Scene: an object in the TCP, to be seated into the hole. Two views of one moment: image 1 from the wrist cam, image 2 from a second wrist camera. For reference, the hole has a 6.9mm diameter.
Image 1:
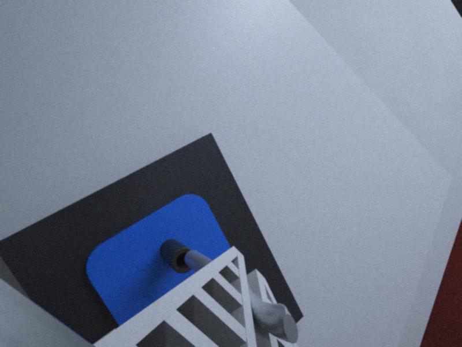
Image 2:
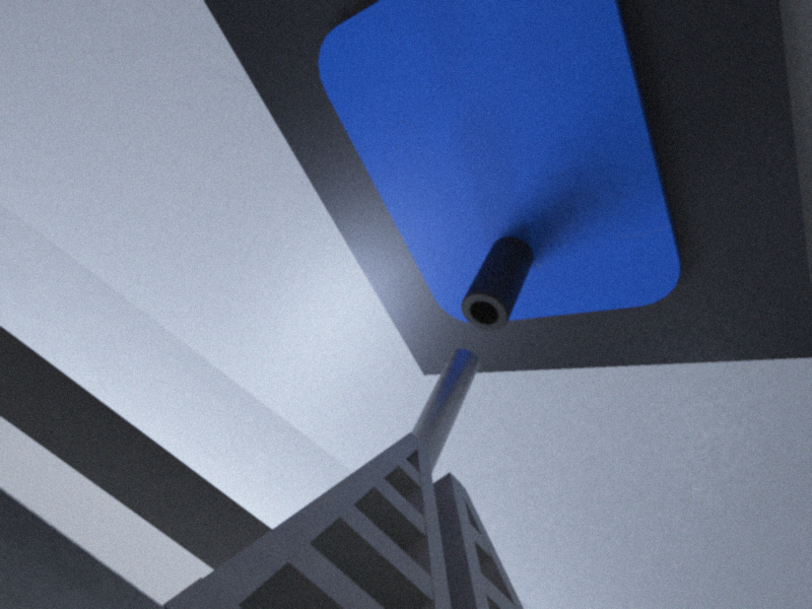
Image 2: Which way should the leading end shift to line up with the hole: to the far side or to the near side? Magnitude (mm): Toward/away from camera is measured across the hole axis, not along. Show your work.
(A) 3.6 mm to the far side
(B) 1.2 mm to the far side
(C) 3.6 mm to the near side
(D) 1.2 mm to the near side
Image 2: leading end at [466, 357], hole at [484, 312]
Image 1: leading end at [192, 257], hole at [183, 260]
Let g be the gap along the axis, d the offset away from image 2's camera, and s the offset to the right in image 2
s ≈ 0.7 mm
In image 2 it looks 10.3 mm out along the axis: 0.69 g + 0.72 d = 10.3
In image 1 it looks -2.8 mm across the axis (down is positive): -0.87 d + 0.49 s = -2.8
Solving: g = 11.2 mm, d = 3.6 mm
Answer: C

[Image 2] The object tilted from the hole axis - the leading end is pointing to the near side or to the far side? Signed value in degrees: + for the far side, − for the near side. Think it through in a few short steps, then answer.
Leading end at [466, 357]
20 mm back along its center line: [431, 431]
If it were straight, that would be at [431, 431]
The difference has a component of 0.0 px to the far side
At about 2.89 px/mm, that's 0.0 / 2.89 = 0.0 mm
Its tail end leans asin(0.0 / 20) = 0° that way
Answer: 0

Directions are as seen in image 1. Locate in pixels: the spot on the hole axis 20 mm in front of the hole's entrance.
[199, 273]

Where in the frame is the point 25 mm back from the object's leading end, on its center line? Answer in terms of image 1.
[215, 275]

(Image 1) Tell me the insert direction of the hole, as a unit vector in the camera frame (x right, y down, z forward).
[-0.44, 0.04, 0.90]

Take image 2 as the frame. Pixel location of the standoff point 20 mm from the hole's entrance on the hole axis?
[453, 376]

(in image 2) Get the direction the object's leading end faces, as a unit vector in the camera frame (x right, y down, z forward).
[0.40, -0.61, 0.68]

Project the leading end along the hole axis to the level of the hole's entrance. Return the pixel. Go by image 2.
[482, 324]

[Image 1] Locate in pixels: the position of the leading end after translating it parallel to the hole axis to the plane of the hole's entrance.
[184, 252]
